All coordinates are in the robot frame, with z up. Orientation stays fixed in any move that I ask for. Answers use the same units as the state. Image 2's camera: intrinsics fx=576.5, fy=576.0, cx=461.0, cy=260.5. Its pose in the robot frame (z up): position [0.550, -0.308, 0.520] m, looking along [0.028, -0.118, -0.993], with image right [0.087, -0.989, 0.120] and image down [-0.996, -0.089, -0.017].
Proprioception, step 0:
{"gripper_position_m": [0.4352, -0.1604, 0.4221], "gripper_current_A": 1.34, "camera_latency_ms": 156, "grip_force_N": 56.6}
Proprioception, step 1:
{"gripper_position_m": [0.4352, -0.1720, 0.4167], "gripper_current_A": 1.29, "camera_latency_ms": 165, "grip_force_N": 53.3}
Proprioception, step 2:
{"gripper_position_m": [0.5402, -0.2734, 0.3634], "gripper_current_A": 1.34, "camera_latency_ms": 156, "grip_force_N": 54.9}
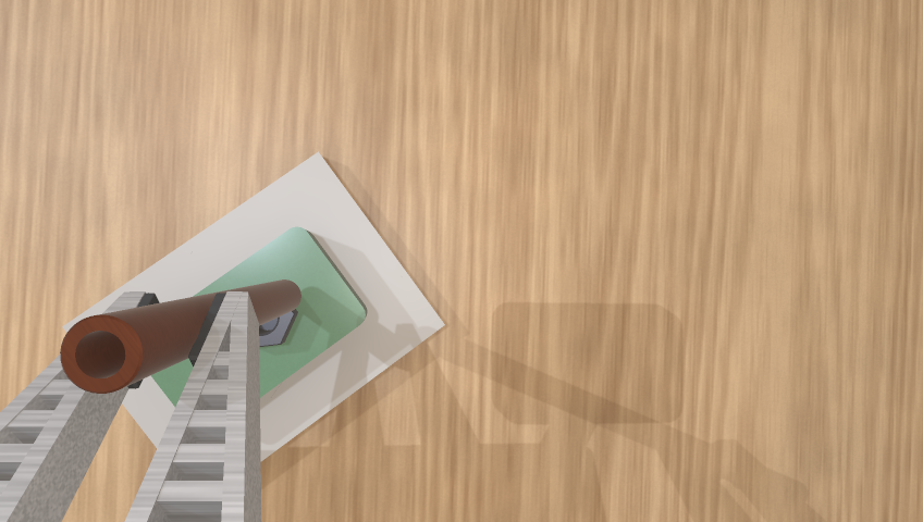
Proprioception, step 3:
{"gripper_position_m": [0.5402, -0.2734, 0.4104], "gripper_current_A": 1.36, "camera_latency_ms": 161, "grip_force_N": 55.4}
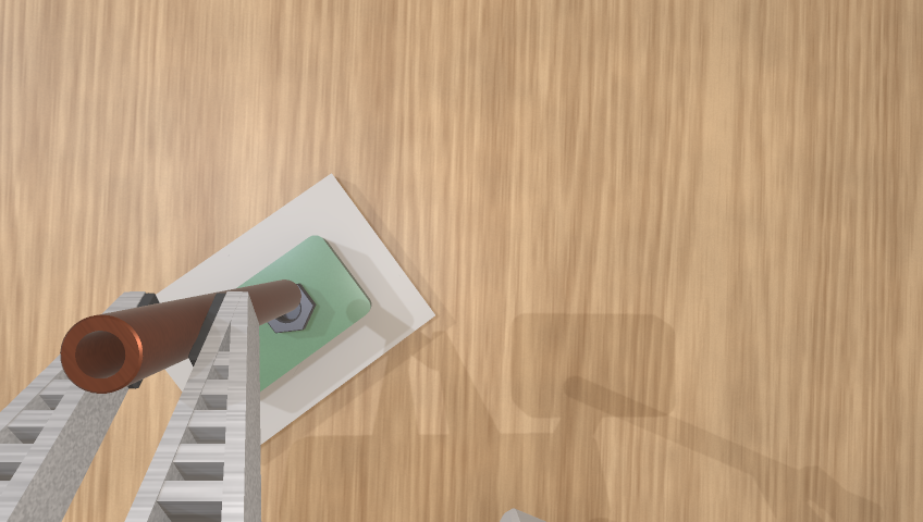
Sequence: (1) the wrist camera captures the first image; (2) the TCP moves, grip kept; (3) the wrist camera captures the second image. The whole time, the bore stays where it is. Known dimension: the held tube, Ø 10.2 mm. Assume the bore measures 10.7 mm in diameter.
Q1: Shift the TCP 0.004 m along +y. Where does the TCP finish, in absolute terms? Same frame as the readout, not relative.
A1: [0.5402, -0.2694, 0.4104]
